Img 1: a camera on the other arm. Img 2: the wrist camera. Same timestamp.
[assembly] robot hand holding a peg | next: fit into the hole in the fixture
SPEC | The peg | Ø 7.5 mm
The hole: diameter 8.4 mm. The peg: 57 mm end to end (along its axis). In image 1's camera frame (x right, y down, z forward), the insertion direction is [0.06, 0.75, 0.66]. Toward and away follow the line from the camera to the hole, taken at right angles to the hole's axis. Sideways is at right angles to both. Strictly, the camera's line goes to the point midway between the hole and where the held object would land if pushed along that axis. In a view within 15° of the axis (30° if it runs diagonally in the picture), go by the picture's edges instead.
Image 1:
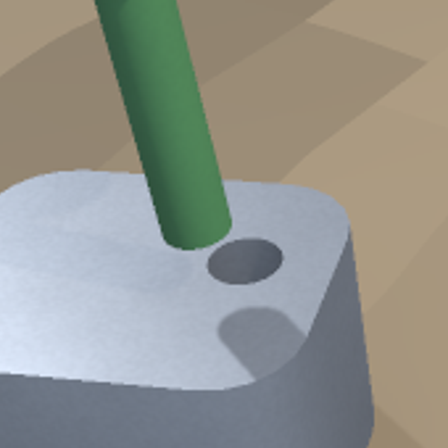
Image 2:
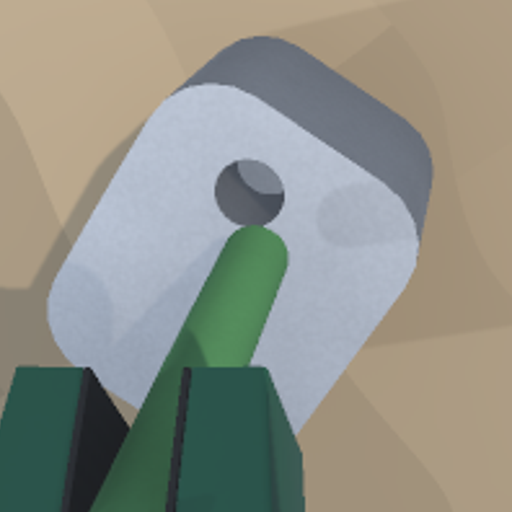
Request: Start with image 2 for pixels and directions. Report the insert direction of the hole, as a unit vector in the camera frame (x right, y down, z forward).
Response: [-0.01, -0.34, 0.94]
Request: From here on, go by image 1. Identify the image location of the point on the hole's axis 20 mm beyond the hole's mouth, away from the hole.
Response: (217, 106)
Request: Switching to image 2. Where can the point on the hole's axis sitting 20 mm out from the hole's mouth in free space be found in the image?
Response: (209, 255)
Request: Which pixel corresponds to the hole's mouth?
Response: (249, 193)
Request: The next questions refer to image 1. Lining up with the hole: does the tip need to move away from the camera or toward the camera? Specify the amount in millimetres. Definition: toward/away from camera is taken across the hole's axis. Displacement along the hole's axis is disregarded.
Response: 3.0 mm away
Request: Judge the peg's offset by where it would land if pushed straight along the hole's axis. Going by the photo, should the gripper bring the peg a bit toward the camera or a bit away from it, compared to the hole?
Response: A bit away from the camera, 3.0 mm.
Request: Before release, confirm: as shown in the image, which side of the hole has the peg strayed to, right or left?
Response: Left
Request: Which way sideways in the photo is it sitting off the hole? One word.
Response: left
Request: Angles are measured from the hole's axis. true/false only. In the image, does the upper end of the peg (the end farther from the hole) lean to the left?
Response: true
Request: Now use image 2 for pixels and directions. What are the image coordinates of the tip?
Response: (256, 256)
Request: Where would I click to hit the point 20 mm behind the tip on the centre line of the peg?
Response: (217, 341)
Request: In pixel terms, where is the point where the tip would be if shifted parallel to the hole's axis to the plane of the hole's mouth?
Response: (268, 233)
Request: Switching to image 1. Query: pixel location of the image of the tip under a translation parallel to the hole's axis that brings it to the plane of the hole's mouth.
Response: (208, 284)
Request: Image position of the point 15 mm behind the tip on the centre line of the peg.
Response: (165, 109)
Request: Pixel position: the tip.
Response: (197, 227)
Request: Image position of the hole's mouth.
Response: (245, 261)
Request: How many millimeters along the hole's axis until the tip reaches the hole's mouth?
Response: 7.6 mm
